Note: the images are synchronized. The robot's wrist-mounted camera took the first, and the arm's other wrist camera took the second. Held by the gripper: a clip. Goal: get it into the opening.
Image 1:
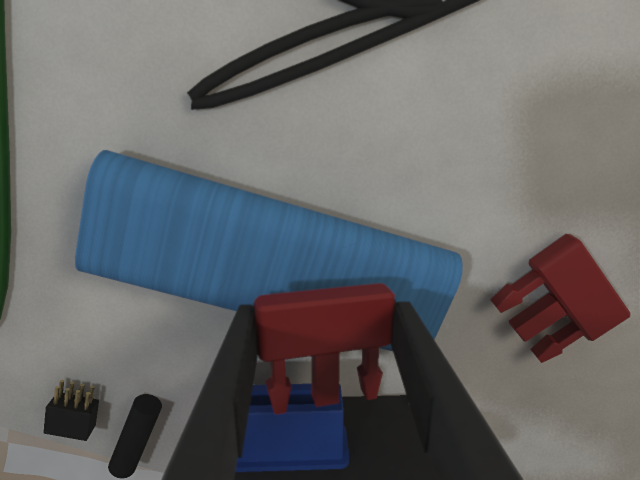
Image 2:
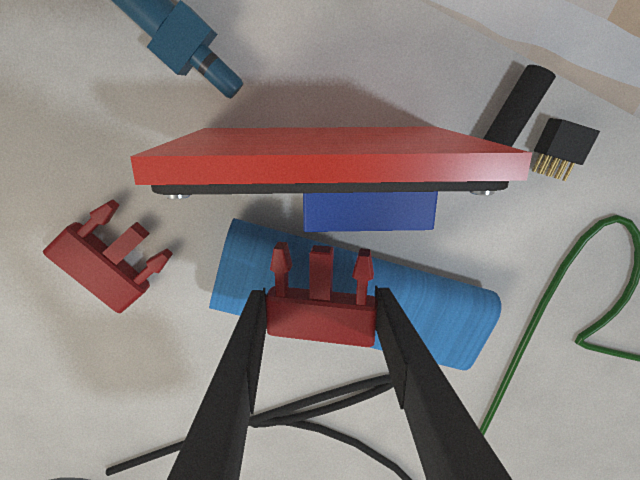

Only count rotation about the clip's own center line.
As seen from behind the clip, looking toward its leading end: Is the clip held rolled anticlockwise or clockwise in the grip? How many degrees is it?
anticlockwise, 12.0°
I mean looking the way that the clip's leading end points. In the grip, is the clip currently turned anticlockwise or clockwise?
anticlockwise
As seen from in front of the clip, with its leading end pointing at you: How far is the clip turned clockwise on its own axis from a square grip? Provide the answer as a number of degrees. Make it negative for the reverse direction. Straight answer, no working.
12.0
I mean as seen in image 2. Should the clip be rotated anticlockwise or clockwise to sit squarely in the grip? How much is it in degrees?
anticlockwise, 12.0°
